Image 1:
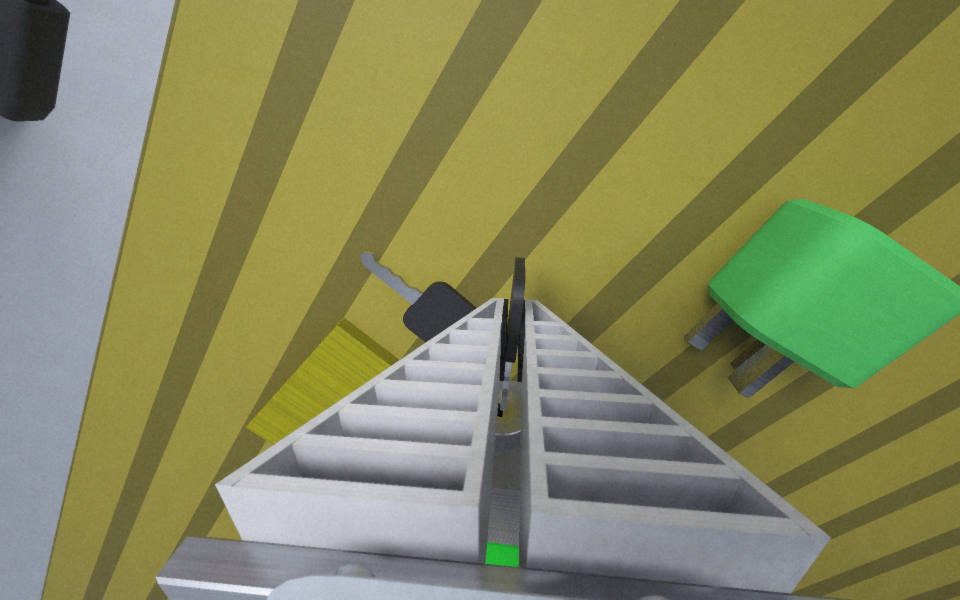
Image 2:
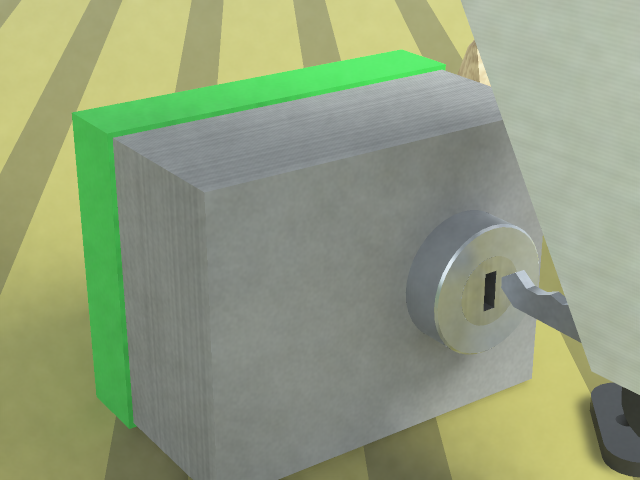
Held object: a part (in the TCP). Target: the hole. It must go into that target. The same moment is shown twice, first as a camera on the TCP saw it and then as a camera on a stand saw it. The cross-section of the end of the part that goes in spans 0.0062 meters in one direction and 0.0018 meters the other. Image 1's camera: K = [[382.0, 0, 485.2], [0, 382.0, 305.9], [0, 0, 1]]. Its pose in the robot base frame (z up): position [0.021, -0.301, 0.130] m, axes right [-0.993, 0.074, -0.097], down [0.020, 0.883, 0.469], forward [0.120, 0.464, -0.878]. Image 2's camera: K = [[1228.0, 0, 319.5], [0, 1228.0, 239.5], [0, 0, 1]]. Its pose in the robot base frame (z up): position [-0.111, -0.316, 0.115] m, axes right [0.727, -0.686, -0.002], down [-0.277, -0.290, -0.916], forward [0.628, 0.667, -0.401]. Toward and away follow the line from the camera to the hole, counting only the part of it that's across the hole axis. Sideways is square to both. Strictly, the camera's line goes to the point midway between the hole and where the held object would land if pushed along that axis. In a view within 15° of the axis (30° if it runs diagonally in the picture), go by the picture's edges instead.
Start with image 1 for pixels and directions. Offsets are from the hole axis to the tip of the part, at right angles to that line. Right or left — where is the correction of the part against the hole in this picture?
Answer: Left
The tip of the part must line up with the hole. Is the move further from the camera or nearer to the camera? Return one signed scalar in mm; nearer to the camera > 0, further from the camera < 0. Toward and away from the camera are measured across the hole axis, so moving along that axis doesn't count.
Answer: -3.8
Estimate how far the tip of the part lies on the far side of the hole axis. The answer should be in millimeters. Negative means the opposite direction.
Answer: -3.8
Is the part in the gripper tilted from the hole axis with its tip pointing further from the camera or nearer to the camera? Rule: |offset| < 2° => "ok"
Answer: ok
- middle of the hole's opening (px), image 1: (499,410)
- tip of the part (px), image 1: (502,408)
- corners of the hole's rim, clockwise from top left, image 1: (497,403), (503,403), (502,417), (495,416)
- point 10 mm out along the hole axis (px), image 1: (502,388)
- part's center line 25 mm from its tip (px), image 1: (510,348)
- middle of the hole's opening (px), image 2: (489,291)
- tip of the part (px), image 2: (505,281)
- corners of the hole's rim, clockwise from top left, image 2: (485,274), (496,270), (494,307), (483,311)
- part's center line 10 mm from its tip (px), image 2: (550,304)
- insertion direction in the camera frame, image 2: [-0.57, -0.33, 0.75]
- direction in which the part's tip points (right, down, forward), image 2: [-0.57, -0.33, 0.75]
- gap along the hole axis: 4.4 mm
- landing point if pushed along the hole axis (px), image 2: (486,271)
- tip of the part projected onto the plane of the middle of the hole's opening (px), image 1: (501,418)
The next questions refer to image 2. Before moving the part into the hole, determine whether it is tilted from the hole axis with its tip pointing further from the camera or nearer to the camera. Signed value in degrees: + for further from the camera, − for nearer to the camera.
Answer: 0
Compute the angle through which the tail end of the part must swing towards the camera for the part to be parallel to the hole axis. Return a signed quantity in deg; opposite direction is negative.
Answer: 0
